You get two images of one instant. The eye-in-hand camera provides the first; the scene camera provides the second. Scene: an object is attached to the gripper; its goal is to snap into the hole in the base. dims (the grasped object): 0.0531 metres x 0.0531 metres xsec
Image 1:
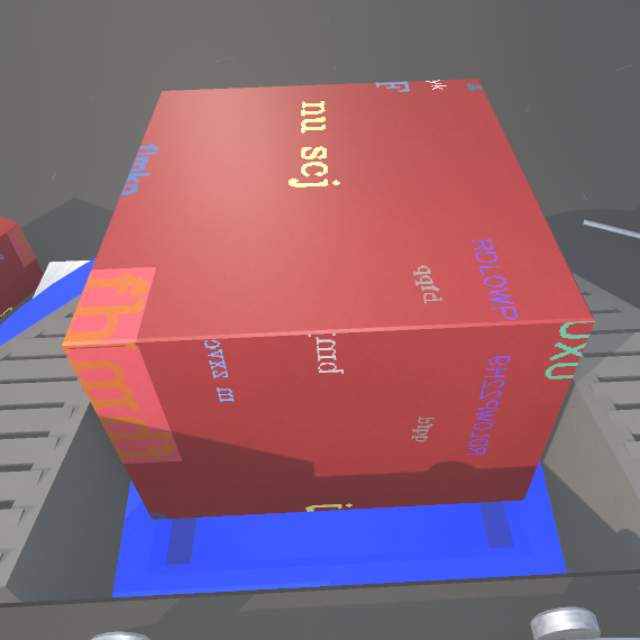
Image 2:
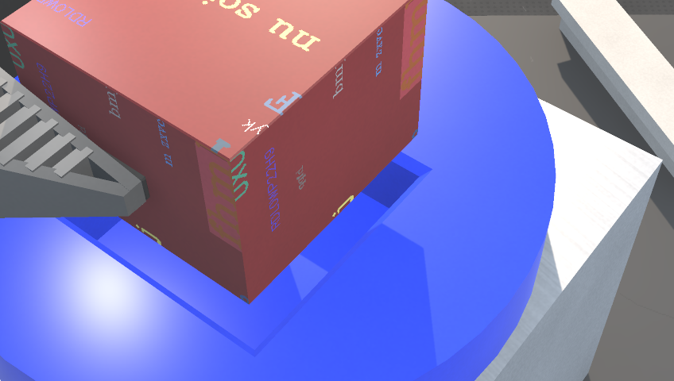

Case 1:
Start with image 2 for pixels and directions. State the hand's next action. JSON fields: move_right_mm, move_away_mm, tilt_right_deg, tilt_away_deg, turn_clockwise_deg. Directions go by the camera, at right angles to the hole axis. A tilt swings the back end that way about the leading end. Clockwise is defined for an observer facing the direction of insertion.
{"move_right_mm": -0.1, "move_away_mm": 0.1, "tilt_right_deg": 0, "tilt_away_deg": 0, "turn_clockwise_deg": 0}
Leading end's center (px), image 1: (333, 359)
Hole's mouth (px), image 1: (334, 398)
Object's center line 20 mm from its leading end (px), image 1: (329, 280)
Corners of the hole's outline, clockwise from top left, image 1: (207, 298), (451, 287), (516, 541), (162, 559)
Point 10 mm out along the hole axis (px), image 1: (333, 365)
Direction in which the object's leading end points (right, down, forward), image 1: [0.02, 0.75, 0.66]
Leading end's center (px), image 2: (236, 153)
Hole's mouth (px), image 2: (240, 188)
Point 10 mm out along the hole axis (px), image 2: (236, 157)
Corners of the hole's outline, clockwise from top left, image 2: (56, 207), (229, 64), (419, 170), (253, 344)
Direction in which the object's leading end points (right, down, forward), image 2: [0.01, 0.64, 0.77]
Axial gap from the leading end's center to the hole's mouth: 11.5 mm
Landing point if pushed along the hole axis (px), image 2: (240, 189)
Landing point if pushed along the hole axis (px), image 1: (334, 397)
